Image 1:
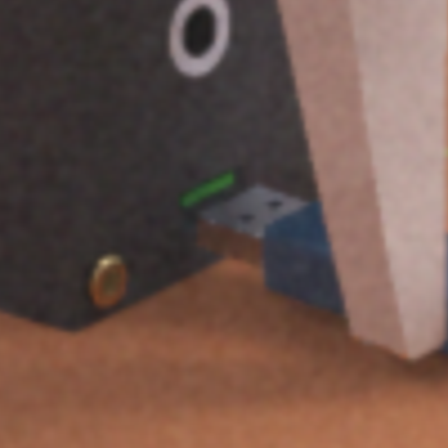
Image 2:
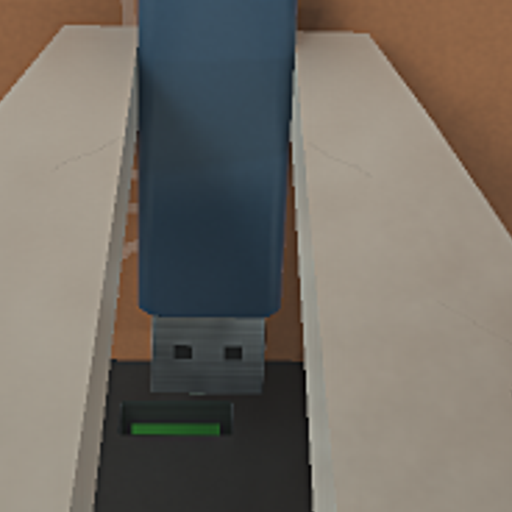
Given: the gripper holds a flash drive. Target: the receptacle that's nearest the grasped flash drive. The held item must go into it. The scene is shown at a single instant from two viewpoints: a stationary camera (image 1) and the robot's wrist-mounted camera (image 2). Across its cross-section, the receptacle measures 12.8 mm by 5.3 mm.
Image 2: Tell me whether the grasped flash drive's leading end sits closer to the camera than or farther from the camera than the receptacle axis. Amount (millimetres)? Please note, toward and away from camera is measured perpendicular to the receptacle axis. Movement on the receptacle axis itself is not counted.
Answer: farther, 0.1 mm
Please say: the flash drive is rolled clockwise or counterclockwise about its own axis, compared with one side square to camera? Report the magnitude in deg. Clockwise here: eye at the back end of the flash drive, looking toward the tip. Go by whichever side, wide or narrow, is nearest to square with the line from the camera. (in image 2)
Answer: 0 deg
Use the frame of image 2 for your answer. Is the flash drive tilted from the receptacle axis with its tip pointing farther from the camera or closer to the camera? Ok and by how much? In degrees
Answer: closer, 3 deg
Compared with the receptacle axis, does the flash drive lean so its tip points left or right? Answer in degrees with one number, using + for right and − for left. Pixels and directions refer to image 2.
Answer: -1
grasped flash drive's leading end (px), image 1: (227, 215)
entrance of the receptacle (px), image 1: (213, 197)
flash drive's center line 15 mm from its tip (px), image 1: (316, 246)
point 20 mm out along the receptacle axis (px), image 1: (332, 229)
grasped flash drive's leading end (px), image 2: (207, 380)
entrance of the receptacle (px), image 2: (176, 417)
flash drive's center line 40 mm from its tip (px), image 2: (216, 55)
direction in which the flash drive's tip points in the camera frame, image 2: [-0.04, 0.89, 0.45]
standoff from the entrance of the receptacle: 5.4 mm
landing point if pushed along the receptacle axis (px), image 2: (207, 417)
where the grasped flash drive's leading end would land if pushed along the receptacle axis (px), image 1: (196, 207)
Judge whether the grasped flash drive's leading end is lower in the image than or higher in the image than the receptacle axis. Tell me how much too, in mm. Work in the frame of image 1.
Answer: lower, 1.8 mm
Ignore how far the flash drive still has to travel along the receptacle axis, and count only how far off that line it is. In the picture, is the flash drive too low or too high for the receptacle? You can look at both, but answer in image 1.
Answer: It's too low in the picture.
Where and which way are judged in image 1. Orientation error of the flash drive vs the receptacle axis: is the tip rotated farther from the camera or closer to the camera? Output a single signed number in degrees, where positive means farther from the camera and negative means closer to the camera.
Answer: -1
